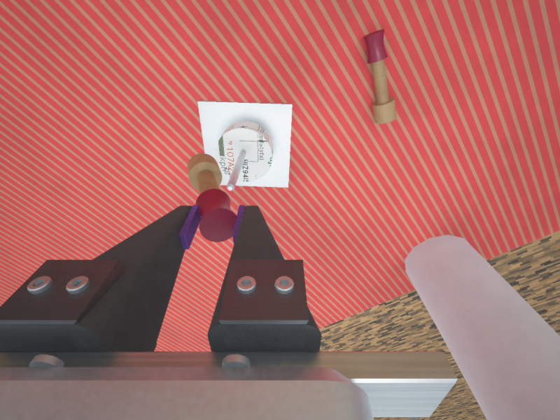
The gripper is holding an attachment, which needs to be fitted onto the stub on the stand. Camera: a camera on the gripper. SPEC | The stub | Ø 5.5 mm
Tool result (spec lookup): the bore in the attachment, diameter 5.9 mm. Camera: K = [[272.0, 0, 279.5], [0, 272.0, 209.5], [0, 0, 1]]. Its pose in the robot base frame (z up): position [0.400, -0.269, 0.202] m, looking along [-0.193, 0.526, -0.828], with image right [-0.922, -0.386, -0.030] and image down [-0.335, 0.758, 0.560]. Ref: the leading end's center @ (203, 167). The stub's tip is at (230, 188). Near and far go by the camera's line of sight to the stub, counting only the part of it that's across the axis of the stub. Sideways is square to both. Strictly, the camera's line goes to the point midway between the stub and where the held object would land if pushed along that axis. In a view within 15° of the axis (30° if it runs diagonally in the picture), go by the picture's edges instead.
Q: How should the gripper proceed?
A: Tilt the attachment's back end 16° to the left and 14° away from the viewer, pivoting on its leading end. Move the attachment 19.8 mm to the right and 14.5 mm away from the viewer. Then push it straight on.
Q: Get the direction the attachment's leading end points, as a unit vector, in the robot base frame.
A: [0.30, 0.21, -0.93]
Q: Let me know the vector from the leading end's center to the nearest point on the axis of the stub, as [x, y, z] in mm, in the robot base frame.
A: [-18.1, 16.5, 0.0]
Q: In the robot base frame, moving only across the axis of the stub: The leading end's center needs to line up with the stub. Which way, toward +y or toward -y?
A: +y
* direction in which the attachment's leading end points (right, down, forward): [-0.33, -0.46, 0.82]
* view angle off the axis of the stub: 32°
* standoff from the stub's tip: 15.7 mm
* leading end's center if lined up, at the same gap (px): (225, 201)
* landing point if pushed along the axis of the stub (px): (209, 156)
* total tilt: 21°
